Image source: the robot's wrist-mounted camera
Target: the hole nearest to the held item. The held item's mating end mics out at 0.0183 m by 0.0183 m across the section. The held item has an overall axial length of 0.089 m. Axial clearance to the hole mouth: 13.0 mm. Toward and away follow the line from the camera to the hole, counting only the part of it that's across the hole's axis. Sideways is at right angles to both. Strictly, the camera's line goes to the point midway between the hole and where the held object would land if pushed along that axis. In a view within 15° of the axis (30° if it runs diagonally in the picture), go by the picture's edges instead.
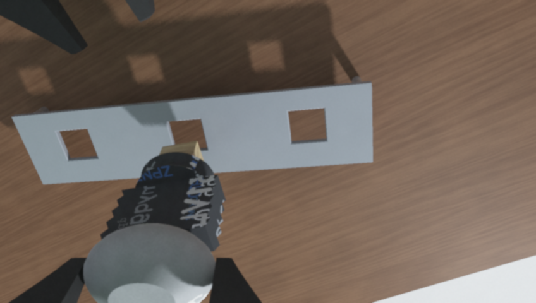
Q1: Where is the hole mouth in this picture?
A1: (187, 136)
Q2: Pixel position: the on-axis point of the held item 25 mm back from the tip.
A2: (176, 187)
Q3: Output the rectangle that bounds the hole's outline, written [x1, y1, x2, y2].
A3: [166, 119, 207, 152]
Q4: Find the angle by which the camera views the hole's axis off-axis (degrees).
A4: 32
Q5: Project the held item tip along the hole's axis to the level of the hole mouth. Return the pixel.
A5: (191, 145)
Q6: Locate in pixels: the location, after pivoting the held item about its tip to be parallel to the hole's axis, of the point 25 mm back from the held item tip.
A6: (171, 184)
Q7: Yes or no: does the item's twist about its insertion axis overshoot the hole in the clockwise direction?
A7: No
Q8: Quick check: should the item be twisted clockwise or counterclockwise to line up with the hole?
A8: clockwise
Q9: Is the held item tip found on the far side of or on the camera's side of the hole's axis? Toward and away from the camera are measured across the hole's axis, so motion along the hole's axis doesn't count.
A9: far side
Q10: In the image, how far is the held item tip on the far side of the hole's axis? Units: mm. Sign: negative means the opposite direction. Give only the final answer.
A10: 4.1
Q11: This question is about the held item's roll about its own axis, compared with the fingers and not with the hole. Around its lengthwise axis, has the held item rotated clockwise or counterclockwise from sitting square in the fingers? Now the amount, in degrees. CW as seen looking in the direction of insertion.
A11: 11 degrees counterclockwise
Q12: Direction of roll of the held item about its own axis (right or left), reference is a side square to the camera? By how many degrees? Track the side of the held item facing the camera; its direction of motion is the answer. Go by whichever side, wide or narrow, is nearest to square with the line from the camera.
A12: 31 degrees left
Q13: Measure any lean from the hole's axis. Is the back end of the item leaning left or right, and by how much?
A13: Right, 6°
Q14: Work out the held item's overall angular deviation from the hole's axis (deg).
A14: 6
